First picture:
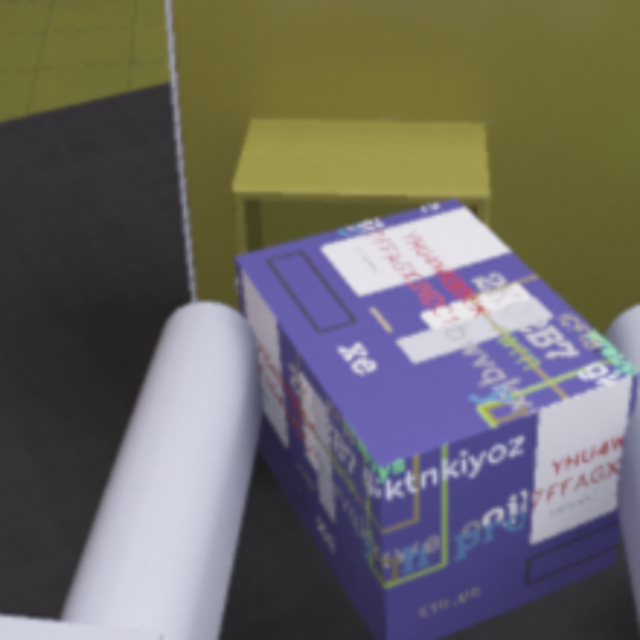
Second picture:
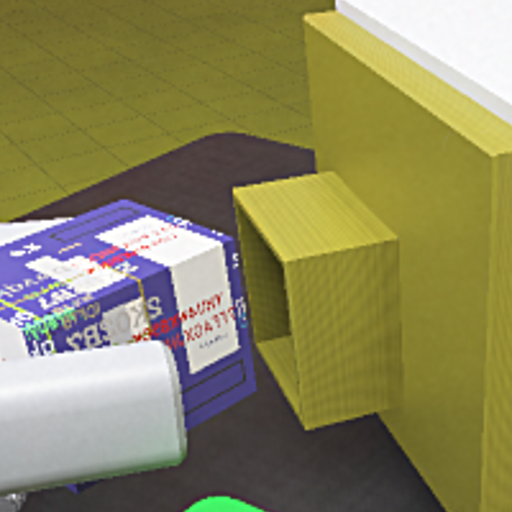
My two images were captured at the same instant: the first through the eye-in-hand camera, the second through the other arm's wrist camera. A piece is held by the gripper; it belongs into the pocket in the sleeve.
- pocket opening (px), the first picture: (361, 297)
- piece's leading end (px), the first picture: (352, 324)
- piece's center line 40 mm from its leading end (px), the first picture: (483, 488)
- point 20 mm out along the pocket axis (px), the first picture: (354, 374)
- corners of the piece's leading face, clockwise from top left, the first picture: (234, 256), (454, 198), (453, 379), (255, 442)
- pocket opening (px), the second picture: (268, 309)
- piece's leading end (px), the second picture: (191, 295)
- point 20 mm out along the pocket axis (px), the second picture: (181, 328)
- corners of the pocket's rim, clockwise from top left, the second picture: (235, 199), (283, 266), (301, 419), (256, 343)
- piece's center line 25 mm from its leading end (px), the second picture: (96, 341)
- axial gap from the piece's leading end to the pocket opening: 16 mm
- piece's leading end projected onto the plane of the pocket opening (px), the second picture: (264, 280)
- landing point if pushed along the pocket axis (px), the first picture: (358, 263)

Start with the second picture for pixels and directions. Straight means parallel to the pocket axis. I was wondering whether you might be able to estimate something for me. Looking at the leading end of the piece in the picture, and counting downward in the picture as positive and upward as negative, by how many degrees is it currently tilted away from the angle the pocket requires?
-11°

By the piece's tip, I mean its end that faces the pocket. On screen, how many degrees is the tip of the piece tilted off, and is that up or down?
11°, up

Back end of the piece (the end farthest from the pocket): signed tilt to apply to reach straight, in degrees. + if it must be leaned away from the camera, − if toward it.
25°

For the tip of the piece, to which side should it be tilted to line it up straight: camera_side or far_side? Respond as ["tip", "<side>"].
["tip", "camera_side"]

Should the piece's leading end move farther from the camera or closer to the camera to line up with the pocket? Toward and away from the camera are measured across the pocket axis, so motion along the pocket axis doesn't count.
farther

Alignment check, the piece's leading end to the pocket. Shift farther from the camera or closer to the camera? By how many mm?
farther, 3 mm

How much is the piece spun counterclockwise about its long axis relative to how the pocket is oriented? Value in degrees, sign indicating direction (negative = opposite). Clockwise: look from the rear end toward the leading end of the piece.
1

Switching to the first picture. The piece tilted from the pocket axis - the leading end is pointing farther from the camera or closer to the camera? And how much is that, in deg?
farther, 4°

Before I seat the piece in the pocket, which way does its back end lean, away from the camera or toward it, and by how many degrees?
Toward the camera, by 4 degrees.
